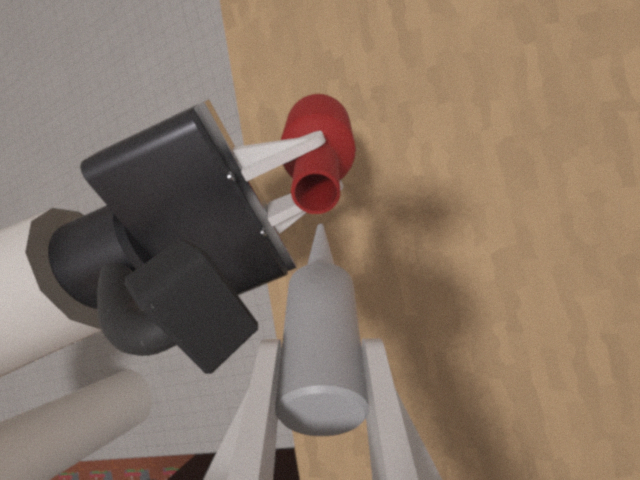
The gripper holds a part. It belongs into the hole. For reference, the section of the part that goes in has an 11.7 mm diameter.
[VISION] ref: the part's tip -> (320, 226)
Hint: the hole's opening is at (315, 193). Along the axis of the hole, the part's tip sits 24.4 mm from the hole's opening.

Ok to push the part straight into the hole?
Yes. It's lined up and straight, so slide it straight in.
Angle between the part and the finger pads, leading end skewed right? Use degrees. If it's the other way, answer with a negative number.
0
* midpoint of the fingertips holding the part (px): (321, 345)
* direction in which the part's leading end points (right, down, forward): [0.00, -0.57, 0.82]
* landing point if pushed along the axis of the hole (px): (320, 196)
